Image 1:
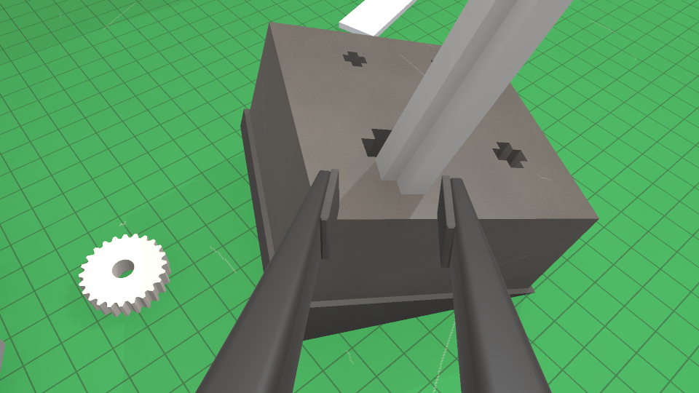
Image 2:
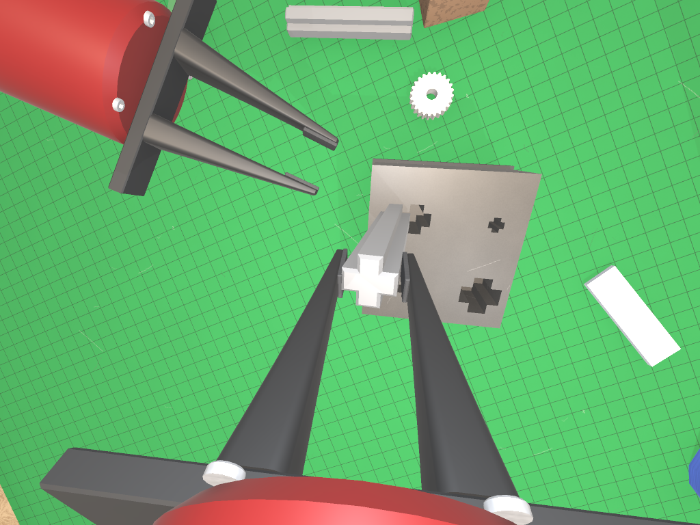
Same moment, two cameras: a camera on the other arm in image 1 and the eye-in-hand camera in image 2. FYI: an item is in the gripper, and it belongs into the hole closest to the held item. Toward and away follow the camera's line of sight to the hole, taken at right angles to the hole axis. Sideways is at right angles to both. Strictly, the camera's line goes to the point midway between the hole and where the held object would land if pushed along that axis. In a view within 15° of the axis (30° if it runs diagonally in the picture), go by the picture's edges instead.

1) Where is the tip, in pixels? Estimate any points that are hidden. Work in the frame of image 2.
[395, 218]
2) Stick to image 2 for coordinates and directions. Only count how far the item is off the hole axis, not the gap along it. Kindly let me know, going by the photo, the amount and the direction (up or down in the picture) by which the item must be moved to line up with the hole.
Down, 1.0 mm
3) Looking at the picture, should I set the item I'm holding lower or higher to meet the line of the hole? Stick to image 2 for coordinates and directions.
lower
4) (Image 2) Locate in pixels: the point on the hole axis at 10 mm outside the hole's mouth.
[416, 223]
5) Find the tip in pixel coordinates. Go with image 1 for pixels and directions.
[403, 172]
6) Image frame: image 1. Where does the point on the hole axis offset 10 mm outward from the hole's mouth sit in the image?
[400, 127]
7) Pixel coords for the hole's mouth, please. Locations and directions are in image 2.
[415, 219]
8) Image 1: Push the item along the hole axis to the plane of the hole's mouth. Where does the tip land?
[400, 177]
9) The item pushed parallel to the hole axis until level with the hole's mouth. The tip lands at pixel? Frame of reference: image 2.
[394, 217]
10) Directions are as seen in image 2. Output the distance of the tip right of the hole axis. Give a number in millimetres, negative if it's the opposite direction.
-13.5
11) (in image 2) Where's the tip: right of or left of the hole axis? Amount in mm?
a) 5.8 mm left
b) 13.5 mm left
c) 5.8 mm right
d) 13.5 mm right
b
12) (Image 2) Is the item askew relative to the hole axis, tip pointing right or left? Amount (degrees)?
6° right
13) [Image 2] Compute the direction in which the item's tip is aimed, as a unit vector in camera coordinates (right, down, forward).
[0.23, -0.35, 0.91]
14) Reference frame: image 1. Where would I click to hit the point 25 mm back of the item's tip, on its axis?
[437, 121]
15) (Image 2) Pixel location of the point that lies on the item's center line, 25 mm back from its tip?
[391, 227]
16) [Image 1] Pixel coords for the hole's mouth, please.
[390, 148]
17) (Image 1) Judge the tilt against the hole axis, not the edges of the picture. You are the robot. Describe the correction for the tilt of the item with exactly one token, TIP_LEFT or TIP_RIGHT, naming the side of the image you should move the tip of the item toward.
TIP_RIGHT
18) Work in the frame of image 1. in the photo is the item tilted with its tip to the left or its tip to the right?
left
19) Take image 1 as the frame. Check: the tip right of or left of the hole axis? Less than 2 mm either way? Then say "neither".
Right
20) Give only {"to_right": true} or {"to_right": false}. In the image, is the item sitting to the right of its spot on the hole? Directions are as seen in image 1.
{"to_right": true}
